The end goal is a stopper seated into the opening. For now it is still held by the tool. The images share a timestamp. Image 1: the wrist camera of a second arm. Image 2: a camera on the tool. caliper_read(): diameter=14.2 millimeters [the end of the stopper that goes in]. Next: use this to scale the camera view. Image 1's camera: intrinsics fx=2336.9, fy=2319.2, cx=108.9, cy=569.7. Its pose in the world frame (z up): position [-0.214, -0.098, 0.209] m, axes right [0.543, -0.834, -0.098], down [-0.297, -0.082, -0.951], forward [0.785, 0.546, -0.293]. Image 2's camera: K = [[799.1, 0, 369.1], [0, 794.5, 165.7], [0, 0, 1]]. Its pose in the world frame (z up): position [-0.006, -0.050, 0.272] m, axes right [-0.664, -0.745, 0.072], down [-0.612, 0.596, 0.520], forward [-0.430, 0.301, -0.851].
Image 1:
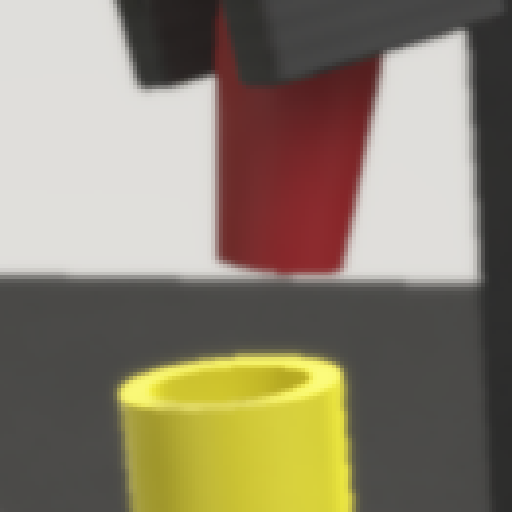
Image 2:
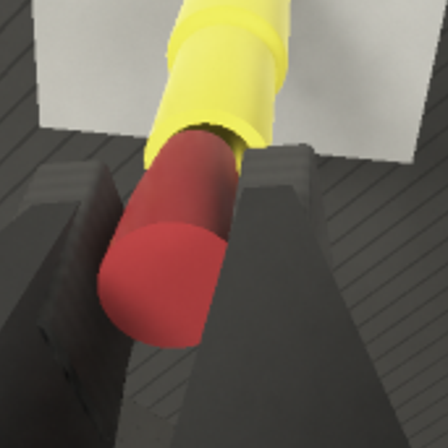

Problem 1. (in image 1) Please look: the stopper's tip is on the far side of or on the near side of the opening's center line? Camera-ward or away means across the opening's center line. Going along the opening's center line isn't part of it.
Far side

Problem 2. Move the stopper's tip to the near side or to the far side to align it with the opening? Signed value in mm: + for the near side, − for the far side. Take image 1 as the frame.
1.7

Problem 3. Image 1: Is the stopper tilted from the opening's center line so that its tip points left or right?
Left

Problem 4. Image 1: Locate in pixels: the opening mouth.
(229, 383)

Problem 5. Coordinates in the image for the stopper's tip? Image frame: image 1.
(279, 263)

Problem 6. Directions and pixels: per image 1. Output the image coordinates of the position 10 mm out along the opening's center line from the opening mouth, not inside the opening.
(220, 271)

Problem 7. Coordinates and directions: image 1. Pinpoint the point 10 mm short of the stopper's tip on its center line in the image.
(290, 148)

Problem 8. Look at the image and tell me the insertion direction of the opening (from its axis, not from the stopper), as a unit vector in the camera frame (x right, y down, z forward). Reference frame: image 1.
[0.10, 0.95, 0.29]

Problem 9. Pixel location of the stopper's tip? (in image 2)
(196, 167)

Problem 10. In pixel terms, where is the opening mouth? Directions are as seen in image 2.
(207, 163)

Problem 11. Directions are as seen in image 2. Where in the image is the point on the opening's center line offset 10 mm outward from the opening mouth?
(201, 199)

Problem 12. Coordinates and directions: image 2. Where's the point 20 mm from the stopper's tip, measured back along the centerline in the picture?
(184, 229)

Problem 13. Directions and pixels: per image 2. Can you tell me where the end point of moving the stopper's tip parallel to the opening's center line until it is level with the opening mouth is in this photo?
(203, 133)

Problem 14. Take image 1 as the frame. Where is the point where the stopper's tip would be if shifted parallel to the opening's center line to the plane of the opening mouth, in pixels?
(287, 374)
